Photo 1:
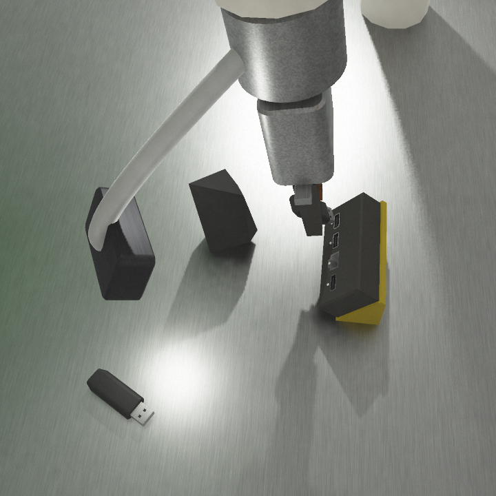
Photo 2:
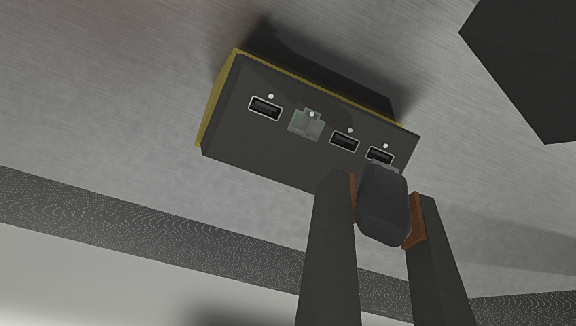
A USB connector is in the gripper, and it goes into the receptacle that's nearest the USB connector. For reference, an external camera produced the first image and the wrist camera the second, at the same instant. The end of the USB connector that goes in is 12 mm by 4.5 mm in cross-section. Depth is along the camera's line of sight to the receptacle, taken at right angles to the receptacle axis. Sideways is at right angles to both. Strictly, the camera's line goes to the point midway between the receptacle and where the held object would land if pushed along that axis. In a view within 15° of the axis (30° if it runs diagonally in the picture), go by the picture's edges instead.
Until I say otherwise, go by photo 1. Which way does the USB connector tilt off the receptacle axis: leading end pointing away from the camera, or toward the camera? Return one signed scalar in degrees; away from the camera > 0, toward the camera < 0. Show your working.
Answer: If it were straight, the USB connector would be seen about 57° from end-on
It's seen about 31° from end-on
Its tail end leans 57 - 31 = 26° toward the camera, so its leading end points away from the camera
Final answer: 26
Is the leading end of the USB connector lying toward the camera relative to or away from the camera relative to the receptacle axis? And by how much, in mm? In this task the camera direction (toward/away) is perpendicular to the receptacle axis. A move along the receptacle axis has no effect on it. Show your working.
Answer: Photo 1: leading end at (330, 215), receptacle at (336, 220)
Photo 2: leading end at (383, 168), receptacle at (379, 156)
Let g be the gap along the axis, d the offset away from photo 1's camera, and s the offset downward in photo 1
s ≈ -1.0 mm
In photo 1 it looks 5.9 mm out along the axis: 0.83 g + 0.55 d = 5.9
In photo 2 it looks 3.4 mm across the axis (down is positive): -0.8 d - 0.61 s = 3.4
Solving: g = 9.4 mm, d = -3.5 mm
Final answer: Toward, 3.5 mm
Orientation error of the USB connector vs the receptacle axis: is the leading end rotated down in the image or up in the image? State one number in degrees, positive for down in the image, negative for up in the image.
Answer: -6
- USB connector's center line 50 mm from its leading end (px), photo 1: (296, 204)
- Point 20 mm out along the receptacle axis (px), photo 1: (318, 209)
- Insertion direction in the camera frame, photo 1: [0.78, 0.41, 0.47]
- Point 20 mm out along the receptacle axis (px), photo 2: (403, 170)
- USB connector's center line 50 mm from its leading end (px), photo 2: (382, 226)
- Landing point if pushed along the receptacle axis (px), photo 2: (373, 161)
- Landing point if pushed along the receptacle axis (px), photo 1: (339, 221)
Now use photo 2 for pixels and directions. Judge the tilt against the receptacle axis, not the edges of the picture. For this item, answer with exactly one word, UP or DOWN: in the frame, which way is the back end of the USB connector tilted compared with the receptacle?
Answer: DOWN
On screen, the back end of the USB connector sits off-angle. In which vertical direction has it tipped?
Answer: Down
